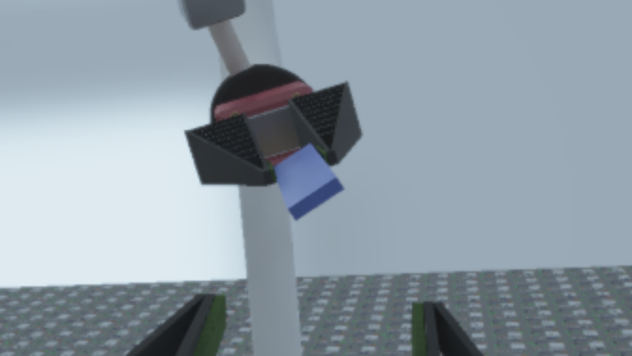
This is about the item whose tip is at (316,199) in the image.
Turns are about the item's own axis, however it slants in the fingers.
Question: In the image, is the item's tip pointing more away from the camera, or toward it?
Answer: Toward

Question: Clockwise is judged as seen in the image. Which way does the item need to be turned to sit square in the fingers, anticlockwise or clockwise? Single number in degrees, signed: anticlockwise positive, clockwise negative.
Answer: -17

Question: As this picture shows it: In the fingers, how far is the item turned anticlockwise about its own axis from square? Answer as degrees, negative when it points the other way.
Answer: +17
